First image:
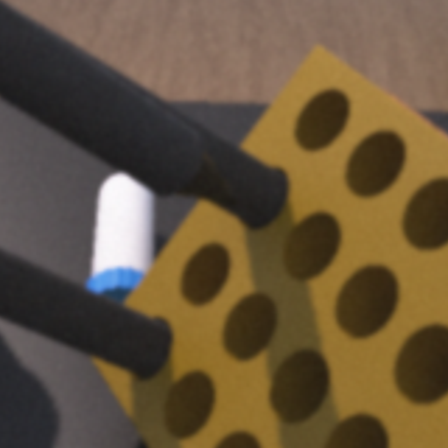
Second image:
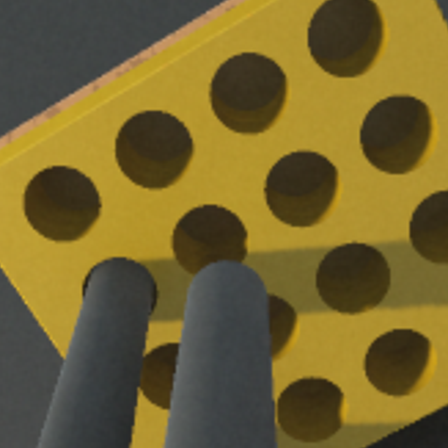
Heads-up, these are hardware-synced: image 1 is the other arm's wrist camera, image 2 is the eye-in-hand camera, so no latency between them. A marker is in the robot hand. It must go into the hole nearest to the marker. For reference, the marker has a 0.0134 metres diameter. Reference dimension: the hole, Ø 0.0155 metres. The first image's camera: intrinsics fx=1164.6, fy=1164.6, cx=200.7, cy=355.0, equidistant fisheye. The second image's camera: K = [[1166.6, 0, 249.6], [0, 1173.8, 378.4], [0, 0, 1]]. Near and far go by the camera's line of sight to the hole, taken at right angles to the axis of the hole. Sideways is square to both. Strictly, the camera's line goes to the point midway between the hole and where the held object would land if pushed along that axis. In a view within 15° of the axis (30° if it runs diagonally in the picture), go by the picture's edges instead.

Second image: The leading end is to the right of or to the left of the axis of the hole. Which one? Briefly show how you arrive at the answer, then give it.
Leading end at x=228, y=272, hole at x=210, y=242
Gap along the axis ≈ 26.6 mm
Pushed straight in, it lands at x=227, y=231
Its miss has a component of 17.1 px to the right
Scale that way ≈ 4.97 px/mm
Offset = 17.1 / 4.97 = 3.4 mm
Final answer: Right
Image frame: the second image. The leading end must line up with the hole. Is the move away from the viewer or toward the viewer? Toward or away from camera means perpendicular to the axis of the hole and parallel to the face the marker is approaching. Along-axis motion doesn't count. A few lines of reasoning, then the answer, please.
The second image: leading end at x=228, y=272, hole at x=210, y=242
The first image: leading end at x=234, y=203, hole at x=311, y=246
Let g be the gap along the axis, d the offset away from the second image's camera, and s the offset to the right in the second image
s ≈ 3.5 mm
In the second image it looks 5.3 mm out along the axis: 0.28 g + 0.96 d - 0.02 s = 5.3
In the first image it looks 16.5 mm out along the axis: 0.72 g + 0.44 d - 0.53 s = 16.5
Solving: g = 26.9 mm, d = -2.2 mm
Final answer: Away
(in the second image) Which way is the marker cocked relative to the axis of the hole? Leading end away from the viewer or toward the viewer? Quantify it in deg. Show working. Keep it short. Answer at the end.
Leading end at x=228, y=272
50 mm back along its center line: x=224, y=370
If it were straight, that would be at x=232, y=382
The difference has a component of 12.4 px toward the viewer
At about 6.6 px/mm, that's 12.4 / 6.6 = 1.9 mm
Its back end leans asin(1.9 / 50) = 2° that way, so its leading end points away from the viewer
Final answer: Away, 2°
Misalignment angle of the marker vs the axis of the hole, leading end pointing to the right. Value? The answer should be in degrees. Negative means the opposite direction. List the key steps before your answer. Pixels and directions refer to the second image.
Leading end at x=228, y=272
50 mm back along its center line: x=224, y=370
If it were straight, that would be at x=232, y=382
The difference has a component of 8.4 px to the left
At about 7.12 px/mm, that's 8.4 / 7.12 = 1.2 mm
Its back end leans asin(1.2 / 50) = 1° that way, so its leading end points to the right
Final answer: +1
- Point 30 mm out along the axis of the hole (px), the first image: x=212, y=186
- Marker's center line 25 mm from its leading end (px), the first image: x=143, y=142
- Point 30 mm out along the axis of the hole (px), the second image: x=209, y=290
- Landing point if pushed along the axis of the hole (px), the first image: x=322, y=255
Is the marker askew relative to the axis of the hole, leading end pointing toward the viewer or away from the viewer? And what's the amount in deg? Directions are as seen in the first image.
0°
